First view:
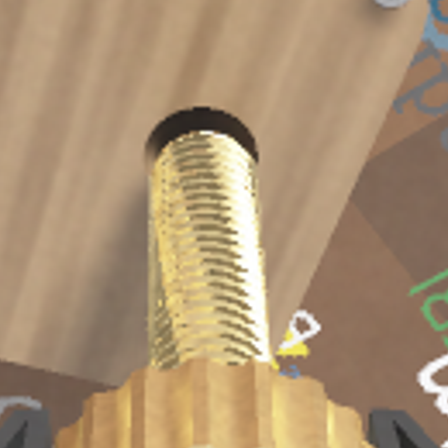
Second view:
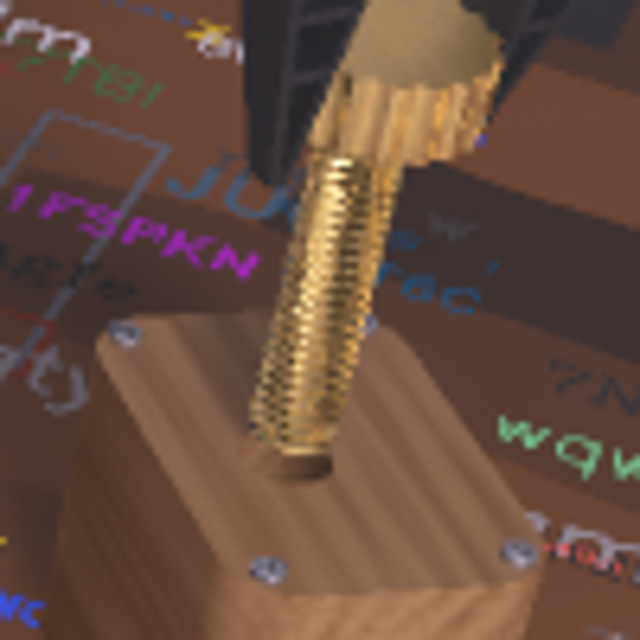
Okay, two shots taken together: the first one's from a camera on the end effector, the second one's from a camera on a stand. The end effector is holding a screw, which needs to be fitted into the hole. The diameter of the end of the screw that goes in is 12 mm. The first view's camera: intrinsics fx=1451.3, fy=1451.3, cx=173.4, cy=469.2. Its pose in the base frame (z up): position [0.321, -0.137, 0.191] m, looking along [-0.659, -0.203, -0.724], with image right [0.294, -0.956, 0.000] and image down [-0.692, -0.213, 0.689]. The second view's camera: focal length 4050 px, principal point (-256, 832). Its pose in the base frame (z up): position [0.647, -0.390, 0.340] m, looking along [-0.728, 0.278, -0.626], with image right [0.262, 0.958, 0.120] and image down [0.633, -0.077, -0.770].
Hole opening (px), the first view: (200, 158)
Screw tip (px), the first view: (203, 176)
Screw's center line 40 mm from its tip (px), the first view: (210, 414)
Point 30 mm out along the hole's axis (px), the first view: (204, 321)
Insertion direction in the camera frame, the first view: [0.00, -0.69, 0.72]
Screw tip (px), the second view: (290, 432)
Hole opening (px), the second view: (285, 456)
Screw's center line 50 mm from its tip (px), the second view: (372, 102)
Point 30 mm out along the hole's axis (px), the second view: (332, 264)
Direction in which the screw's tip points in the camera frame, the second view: [-0.12, 0.77, 0.63]
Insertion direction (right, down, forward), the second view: [-0.12, 0.77, 0.63]
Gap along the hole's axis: 4.0 mm
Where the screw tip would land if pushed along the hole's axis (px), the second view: (284, 457)
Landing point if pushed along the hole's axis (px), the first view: (203, 156)

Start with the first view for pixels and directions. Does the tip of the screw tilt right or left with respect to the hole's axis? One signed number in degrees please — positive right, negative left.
-0.1
